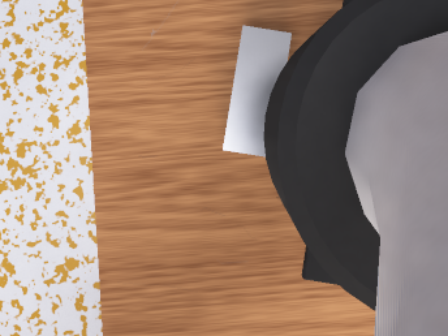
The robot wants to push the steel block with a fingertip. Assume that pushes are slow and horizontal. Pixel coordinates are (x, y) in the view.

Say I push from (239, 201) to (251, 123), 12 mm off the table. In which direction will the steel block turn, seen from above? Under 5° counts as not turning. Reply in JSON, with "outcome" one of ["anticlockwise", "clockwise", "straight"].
{"outcome": "straight"}

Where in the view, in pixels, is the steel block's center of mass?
(256, 92)
